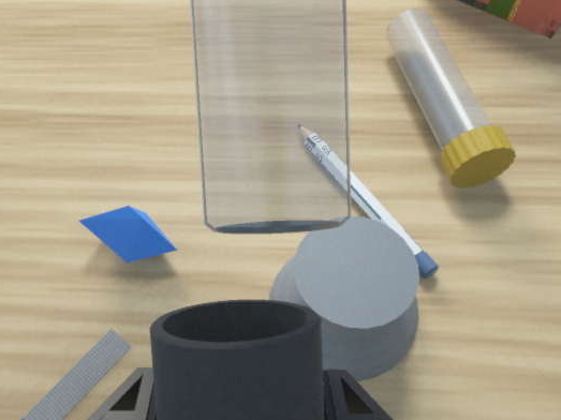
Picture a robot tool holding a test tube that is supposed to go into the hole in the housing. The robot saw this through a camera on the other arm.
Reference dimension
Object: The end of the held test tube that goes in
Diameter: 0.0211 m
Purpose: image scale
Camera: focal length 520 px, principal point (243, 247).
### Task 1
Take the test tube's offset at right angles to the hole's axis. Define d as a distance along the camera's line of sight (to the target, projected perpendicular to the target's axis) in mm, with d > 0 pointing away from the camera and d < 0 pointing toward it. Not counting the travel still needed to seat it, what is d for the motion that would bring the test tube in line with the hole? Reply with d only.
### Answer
10.2
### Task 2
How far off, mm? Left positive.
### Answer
-7.2 mm
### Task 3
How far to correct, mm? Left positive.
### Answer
7.2 mm
